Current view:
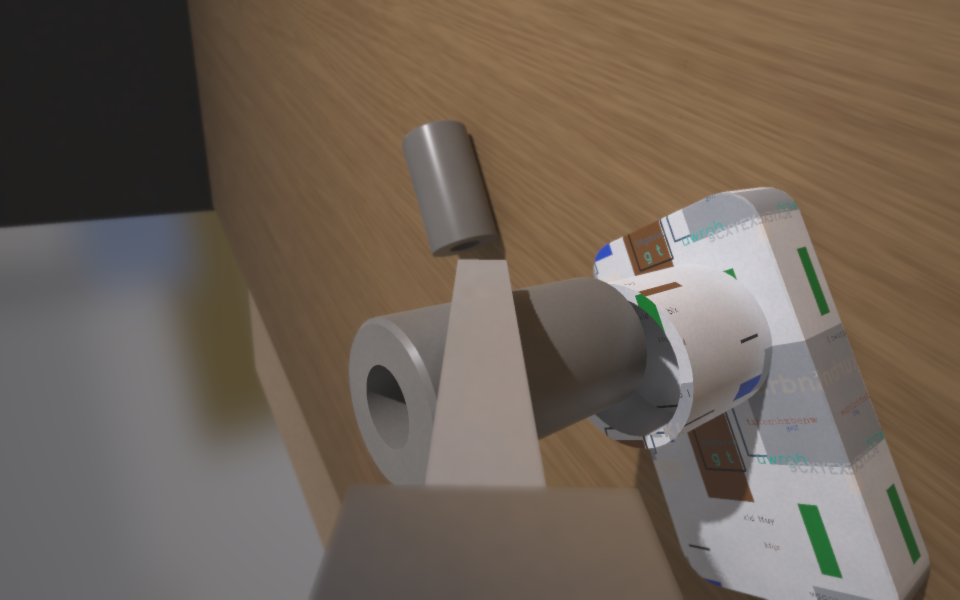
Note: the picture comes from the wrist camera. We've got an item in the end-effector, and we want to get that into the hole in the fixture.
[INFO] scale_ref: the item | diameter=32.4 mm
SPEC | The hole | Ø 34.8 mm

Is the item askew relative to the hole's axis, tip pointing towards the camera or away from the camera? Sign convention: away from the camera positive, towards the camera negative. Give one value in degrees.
5.6
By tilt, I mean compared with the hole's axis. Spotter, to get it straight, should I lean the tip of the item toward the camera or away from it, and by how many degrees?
Toward the camera, 5.6°
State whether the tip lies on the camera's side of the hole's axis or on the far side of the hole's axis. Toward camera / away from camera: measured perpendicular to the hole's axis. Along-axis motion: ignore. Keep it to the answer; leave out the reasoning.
Far side
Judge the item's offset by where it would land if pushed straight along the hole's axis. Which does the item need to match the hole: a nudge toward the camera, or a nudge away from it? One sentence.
It needs a nudge toward the camera.
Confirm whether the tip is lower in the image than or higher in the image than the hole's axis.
Higher
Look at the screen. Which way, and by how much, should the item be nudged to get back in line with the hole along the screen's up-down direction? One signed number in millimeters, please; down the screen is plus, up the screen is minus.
+7.9 mm
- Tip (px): [589, 341]
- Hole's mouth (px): [617, 366]
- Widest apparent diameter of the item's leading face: 132 px
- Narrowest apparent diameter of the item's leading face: 99 px
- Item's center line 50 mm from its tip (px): [417, 397]
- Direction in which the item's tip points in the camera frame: [0.78, -0.16, 0.61]
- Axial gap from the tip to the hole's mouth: 3.2 mm
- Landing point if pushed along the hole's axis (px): [598, 338]
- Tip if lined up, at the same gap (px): [608, 369]
